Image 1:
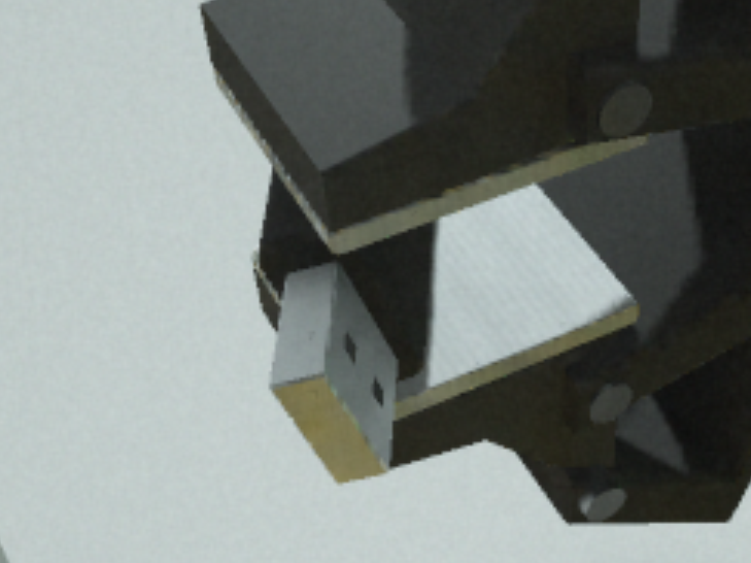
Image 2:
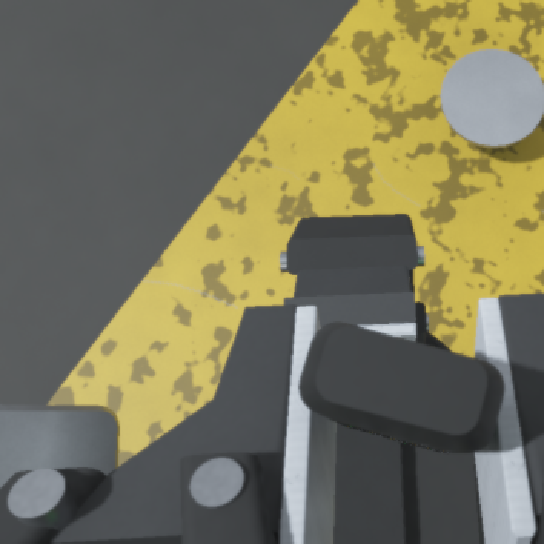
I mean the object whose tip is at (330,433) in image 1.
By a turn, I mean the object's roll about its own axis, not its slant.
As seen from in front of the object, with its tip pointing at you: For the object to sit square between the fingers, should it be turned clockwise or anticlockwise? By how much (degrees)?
18° clockwise

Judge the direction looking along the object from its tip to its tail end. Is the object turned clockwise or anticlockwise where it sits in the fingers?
anticlockwise

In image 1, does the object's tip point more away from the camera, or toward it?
toward

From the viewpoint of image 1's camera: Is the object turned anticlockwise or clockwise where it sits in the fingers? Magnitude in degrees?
18° anticlockwise
